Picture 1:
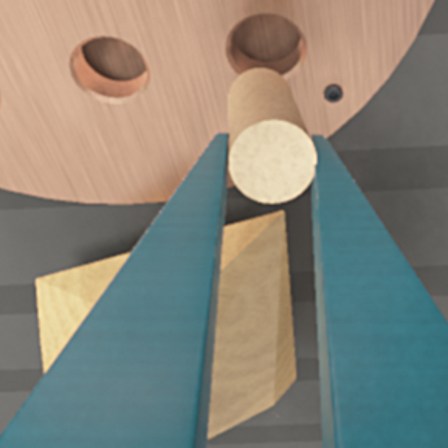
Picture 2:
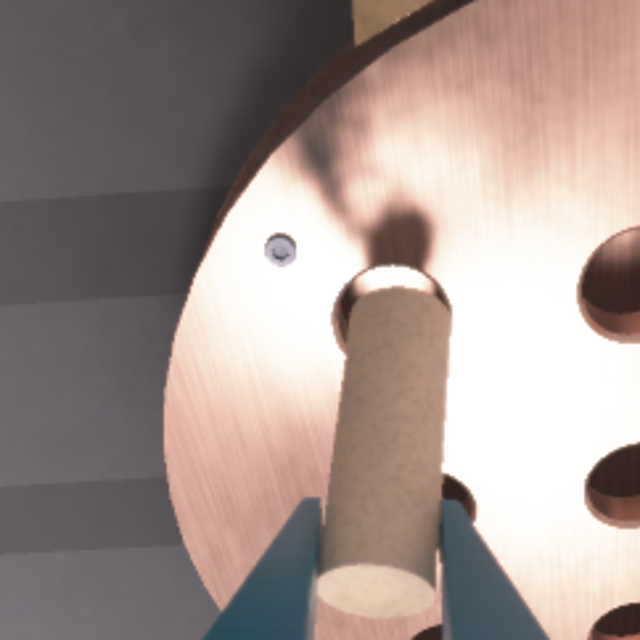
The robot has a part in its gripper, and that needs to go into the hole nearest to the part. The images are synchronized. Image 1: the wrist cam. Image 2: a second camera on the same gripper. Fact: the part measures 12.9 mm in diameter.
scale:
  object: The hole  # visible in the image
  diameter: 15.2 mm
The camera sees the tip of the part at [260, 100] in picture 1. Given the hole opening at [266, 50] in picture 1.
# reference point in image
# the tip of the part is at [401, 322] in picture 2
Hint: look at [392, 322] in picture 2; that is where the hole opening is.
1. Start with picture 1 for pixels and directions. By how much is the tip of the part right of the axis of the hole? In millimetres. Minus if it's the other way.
-0.9
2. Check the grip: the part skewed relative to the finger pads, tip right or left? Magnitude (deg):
left, 4 deg
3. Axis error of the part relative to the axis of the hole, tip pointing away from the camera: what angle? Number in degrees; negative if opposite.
22
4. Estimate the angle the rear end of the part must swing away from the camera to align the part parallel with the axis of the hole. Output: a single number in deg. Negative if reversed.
22
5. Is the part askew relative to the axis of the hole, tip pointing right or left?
left
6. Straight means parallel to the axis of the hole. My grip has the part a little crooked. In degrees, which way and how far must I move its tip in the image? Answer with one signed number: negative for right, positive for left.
-3°
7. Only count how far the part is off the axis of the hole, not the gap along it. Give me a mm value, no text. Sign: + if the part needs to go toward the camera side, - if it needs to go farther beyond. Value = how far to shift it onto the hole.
5.2
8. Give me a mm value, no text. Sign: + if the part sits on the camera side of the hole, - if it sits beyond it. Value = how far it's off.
-5.2
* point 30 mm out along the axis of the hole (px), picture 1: [263, 141]
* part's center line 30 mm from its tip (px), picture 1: [269, 146]
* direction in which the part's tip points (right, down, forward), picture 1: [-0.08, -0.36, 0.93]
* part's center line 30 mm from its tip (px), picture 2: [381, 529]
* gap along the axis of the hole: 10.4 mm
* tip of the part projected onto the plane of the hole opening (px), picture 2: [400, 286]
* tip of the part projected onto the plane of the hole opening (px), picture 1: [261, 71]
